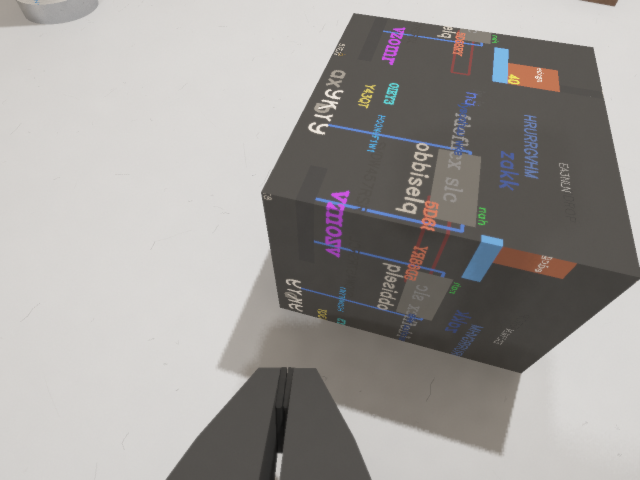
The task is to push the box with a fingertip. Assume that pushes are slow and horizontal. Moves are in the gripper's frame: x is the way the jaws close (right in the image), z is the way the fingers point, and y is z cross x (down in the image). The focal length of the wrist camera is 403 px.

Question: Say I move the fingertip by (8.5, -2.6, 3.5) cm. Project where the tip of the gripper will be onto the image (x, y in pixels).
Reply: (538, 261)

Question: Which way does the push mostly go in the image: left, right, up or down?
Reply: right

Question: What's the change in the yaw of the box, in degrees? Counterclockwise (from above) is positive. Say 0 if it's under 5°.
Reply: 22
